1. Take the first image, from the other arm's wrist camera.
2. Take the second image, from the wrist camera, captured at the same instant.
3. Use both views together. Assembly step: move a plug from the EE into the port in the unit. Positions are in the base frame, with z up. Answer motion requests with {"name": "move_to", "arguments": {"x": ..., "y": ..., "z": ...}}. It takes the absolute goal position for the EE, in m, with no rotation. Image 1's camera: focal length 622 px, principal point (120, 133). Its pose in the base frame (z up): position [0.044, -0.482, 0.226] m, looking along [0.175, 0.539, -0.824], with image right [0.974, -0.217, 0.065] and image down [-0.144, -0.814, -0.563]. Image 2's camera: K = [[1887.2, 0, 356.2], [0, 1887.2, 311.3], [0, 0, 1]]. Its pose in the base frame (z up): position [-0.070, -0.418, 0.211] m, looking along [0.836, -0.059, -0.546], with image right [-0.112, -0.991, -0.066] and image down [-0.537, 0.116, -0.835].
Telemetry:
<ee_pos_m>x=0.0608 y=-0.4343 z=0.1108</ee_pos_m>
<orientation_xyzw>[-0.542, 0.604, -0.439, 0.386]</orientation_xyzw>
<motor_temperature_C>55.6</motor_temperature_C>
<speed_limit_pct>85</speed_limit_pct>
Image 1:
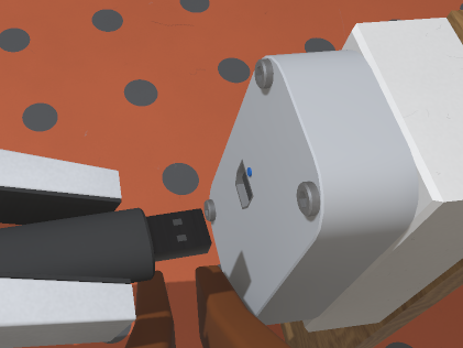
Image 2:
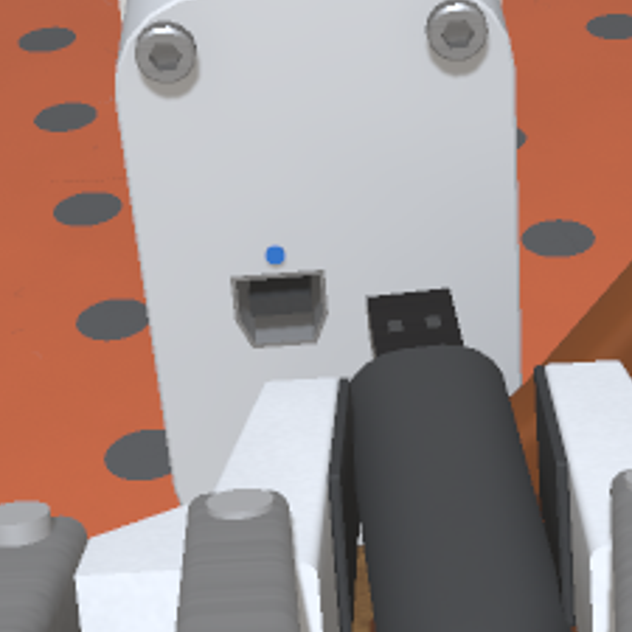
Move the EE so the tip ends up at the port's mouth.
{"name": "move_to", "arguments": {"x": 0.0748, "y": -0.4225, "z": 0.1049}}
